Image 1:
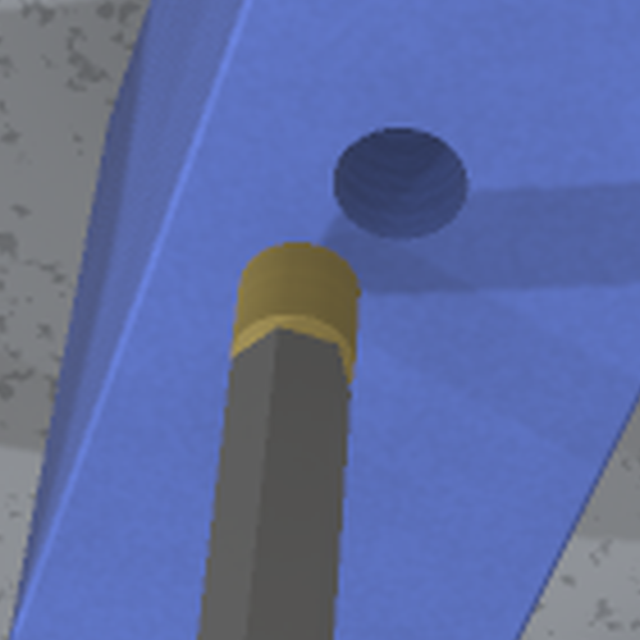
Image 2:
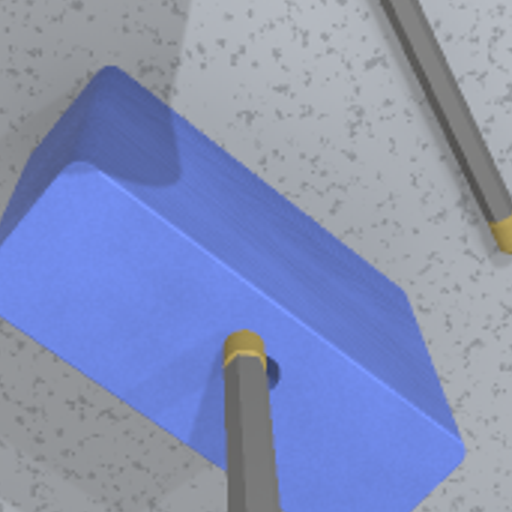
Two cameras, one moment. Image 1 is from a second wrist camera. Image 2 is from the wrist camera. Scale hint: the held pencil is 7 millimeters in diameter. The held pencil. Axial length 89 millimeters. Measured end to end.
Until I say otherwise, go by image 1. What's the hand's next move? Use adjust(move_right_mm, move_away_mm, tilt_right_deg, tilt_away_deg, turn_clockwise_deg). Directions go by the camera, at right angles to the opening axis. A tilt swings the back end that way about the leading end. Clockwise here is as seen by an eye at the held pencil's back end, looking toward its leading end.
adjust(5.3, -5.2, 0, 0, 0)
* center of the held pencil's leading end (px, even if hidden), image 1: (300,281)
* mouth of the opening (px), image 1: (400,184)
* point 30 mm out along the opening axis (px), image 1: (381,523)
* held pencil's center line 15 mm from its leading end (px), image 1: (284,444)
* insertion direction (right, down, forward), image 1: [0.09, -0.57, 0.82]
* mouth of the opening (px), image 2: (257,374)
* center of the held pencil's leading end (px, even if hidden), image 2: (243,346)
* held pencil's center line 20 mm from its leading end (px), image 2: (247,408)
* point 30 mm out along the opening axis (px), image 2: (266,474)
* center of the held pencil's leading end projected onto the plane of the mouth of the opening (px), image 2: (243,337)
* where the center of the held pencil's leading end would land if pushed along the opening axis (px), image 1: (303,250)
